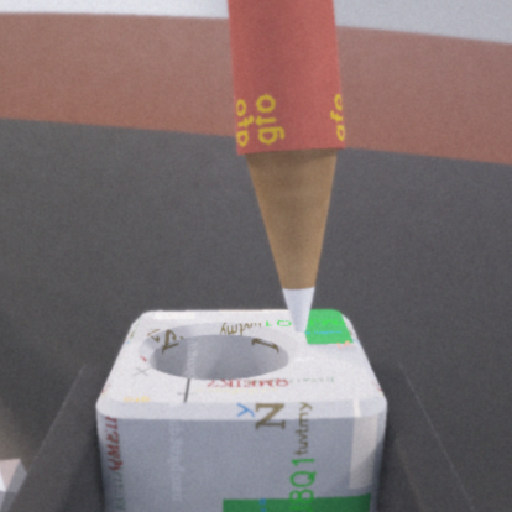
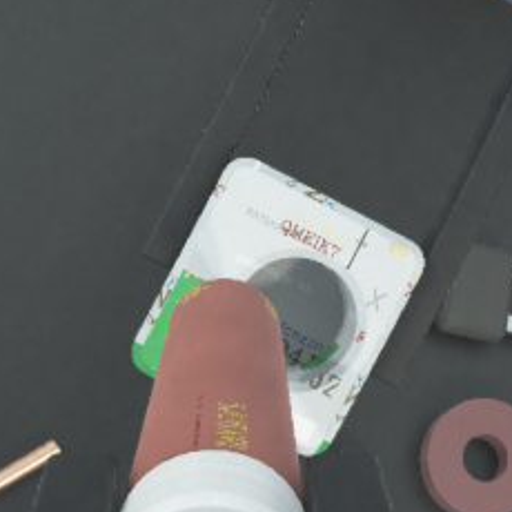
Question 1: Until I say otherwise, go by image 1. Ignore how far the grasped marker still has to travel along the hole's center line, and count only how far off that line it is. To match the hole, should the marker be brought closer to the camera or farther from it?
Closer
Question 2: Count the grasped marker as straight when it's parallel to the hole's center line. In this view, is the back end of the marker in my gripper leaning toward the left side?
Yes
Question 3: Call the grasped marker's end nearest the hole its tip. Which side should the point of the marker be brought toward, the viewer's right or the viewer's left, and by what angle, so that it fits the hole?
The viewer's left, 2.6°
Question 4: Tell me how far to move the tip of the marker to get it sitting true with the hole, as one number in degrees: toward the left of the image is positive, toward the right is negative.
2.6°
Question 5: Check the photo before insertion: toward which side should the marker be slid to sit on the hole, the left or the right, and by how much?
The left, 14 mm
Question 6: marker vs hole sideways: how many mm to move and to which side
14 mm, left
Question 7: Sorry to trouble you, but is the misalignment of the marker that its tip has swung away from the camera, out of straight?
No
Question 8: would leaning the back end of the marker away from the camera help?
no
